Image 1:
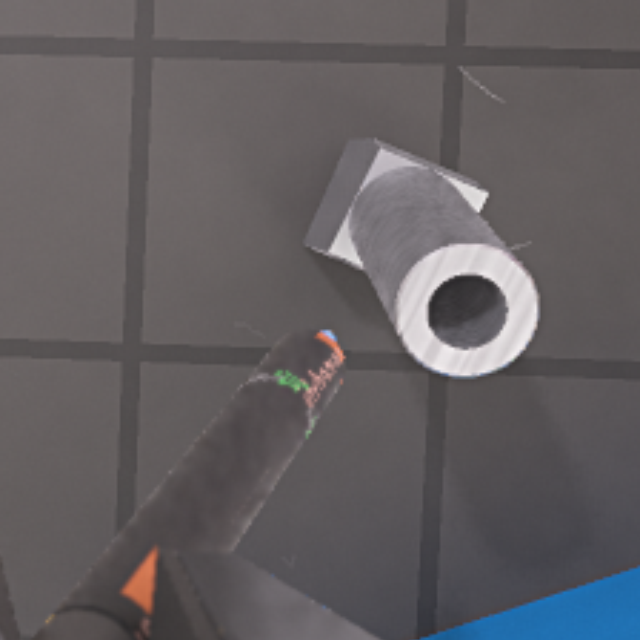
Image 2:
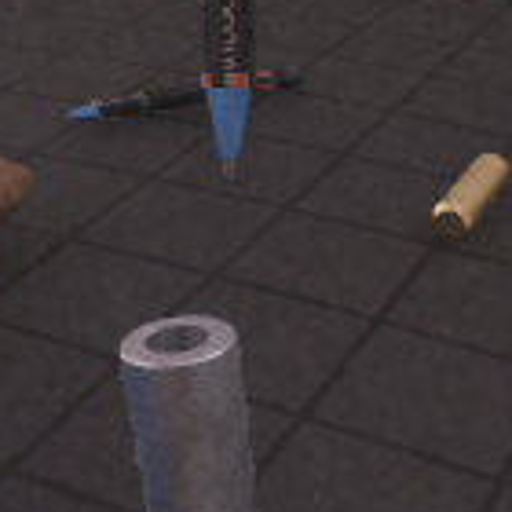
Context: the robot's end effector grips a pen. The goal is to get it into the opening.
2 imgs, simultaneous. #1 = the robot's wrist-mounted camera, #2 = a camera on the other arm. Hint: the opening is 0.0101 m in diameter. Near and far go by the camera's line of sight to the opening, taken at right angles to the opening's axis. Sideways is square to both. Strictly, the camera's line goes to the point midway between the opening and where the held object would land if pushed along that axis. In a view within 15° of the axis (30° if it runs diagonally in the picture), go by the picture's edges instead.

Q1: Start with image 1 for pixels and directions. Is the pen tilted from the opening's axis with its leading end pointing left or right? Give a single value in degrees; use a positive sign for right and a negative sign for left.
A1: 13.5

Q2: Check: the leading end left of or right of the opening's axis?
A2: Left

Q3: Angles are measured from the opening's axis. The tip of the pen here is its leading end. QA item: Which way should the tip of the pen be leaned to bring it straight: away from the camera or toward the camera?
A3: The tip should be leaned 8.6° toward the camera.

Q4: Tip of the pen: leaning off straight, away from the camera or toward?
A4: Away

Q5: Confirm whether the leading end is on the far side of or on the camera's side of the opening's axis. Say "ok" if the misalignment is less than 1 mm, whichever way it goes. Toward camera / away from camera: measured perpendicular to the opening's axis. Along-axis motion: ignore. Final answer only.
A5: Camera's side

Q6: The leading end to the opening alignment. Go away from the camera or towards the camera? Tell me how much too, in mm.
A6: Away, 11.0 mm
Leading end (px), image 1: (330,333)
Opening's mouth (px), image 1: (467,311)
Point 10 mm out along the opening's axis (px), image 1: (481,333)
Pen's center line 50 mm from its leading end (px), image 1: (235,462)
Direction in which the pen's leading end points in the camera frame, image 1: [0.42, -0.22, 0.88]
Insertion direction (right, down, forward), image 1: [0.15, -0.25, 0.96]
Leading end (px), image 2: (228,179)
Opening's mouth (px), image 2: (176,339)
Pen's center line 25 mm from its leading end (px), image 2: (228,20)
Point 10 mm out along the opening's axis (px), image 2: (167,277)
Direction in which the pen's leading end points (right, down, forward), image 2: [0.01, 0.95, 0.30]
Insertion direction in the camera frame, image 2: [0.18, 0.85, 0.50]
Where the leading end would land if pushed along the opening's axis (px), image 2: (243,291)
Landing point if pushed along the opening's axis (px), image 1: (315,293)
